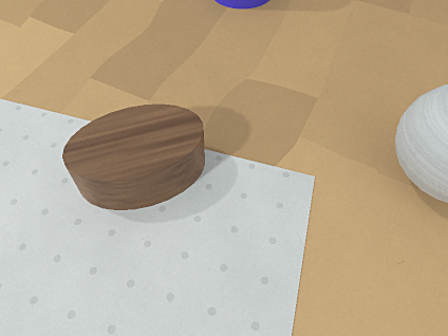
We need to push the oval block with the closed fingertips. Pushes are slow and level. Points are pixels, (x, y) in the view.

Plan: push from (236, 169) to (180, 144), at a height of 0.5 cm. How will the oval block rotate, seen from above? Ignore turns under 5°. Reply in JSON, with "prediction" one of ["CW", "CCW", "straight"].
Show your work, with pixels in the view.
In the view, it goes mostly left.
The center of mass is at (139, 156). Projected to the push's height, it's at (142, 166).
The push's line passes above the center of mass.
Pushing left, above the center of mass, turns it counterclockwise.
Answer: {"prediction": "CCW"}
